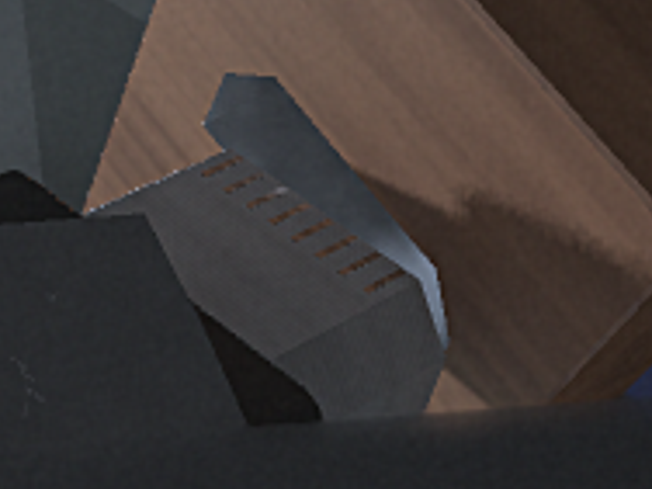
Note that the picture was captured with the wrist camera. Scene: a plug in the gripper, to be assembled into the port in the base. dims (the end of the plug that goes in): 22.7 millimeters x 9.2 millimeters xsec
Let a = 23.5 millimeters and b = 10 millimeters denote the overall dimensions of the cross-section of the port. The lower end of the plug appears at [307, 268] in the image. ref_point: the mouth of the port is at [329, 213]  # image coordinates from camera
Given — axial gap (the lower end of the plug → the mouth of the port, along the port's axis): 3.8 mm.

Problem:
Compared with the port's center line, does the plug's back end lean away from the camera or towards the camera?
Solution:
towards
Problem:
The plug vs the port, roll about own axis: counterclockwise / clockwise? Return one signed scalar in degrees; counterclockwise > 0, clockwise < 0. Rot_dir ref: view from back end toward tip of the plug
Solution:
18
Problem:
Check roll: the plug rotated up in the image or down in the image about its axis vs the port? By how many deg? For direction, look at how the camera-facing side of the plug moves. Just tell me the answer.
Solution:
up, 18°
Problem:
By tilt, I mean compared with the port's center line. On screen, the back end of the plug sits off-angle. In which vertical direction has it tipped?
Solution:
Up
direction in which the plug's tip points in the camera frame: [0.78, -0.41, 0.48]
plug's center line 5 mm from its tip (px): [253, 296]
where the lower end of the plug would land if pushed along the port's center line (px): [353, 242]
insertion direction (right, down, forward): [0.83, -0.48, 0.29]
